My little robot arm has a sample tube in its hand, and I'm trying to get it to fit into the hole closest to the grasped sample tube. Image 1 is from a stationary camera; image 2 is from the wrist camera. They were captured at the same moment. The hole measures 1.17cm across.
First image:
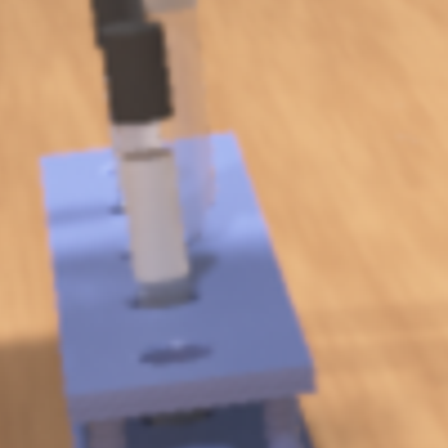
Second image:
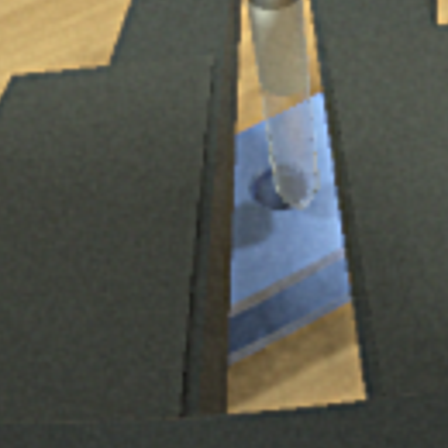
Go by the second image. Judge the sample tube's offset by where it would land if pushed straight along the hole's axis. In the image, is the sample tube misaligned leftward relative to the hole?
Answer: No

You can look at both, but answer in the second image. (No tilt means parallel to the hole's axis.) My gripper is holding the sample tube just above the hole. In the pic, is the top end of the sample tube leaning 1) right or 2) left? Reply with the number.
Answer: 1

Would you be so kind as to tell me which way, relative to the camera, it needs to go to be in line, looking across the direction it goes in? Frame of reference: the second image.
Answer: Away from the camera

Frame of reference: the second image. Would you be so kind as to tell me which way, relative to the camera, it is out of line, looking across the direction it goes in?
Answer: Toward the camera

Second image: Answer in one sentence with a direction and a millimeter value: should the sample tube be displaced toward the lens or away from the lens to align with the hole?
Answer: It should be displaced 6.9 mm away from the lens.
